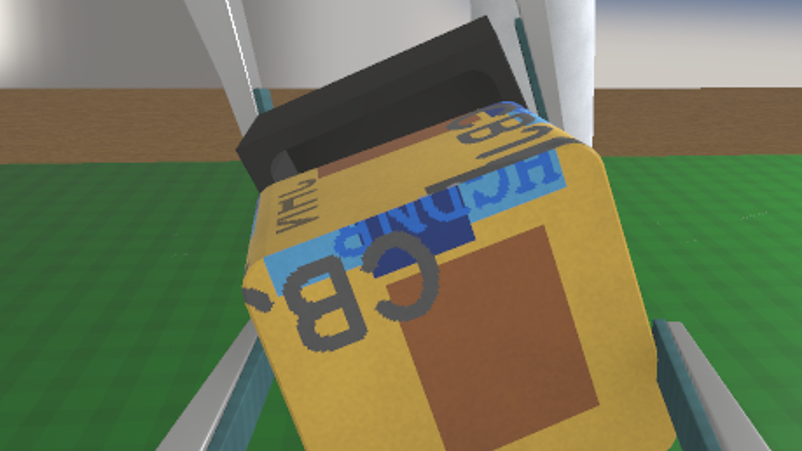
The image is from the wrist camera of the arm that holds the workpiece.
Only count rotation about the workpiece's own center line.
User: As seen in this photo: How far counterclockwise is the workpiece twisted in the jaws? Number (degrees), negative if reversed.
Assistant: 18.1
